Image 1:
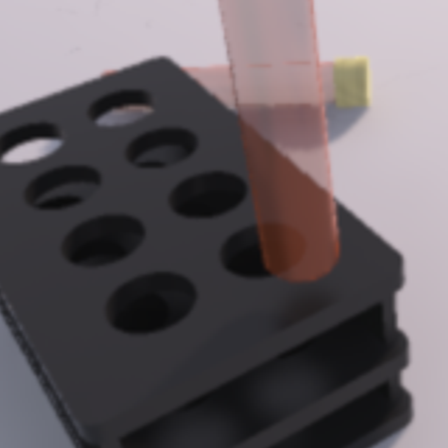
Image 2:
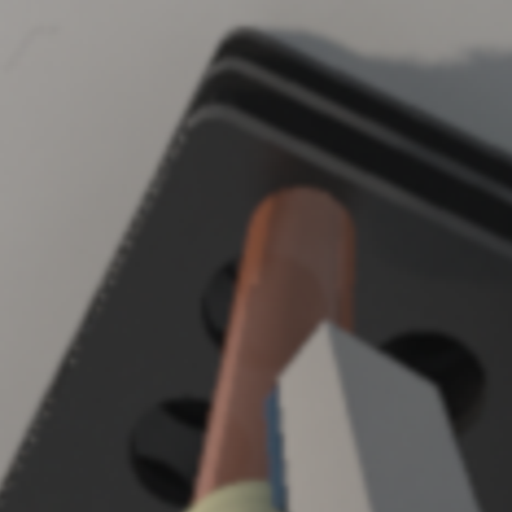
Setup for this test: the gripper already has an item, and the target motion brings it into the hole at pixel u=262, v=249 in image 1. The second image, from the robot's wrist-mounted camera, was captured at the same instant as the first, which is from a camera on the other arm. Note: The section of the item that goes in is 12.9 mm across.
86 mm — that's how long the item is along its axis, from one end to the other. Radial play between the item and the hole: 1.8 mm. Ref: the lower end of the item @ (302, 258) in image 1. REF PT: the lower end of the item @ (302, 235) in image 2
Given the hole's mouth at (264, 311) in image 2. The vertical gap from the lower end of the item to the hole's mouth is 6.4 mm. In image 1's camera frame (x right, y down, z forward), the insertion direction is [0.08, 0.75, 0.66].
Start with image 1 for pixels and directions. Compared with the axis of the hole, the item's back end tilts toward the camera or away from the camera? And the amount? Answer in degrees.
toward, 2 deg
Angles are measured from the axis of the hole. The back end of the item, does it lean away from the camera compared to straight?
No
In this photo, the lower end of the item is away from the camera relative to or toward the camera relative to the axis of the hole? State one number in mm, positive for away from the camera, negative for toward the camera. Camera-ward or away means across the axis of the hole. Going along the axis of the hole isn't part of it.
-12
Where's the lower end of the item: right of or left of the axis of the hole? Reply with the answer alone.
right
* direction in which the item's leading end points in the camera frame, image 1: [0.06, 0.73, 0.68]
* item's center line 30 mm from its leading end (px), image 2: (290, 335)
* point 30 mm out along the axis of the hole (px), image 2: (243, 426)
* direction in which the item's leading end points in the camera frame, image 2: [0.07, -0.21, 0.98]
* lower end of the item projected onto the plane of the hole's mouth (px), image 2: (305, 216)
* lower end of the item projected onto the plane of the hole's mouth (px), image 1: (306, 286)
